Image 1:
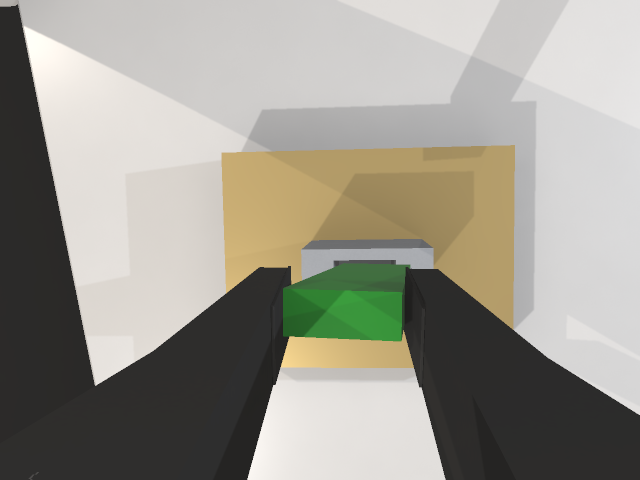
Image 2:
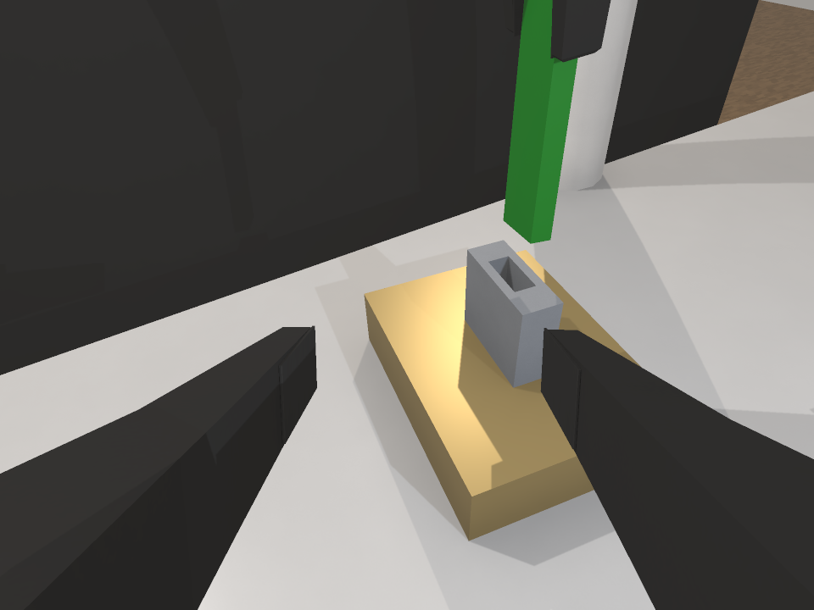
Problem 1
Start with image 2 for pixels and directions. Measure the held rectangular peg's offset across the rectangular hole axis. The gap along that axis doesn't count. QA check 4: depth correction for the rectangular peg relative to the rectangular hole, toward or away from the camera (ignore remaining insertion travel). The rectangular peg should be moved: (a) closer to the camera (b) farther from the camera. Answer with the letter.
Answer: b
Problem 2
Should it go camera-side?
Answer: No.
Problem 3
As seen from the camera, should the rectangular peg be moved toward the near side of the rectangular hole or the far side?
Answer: far
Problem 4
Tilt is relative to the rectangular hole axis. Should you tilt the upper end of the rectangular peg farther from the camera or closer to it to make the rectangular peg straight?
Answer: closer
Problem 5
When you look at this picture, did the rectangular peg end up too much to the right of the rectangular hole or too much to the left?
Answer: right
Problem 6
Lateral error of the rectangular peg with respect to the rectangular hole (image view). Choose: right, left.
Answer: Right
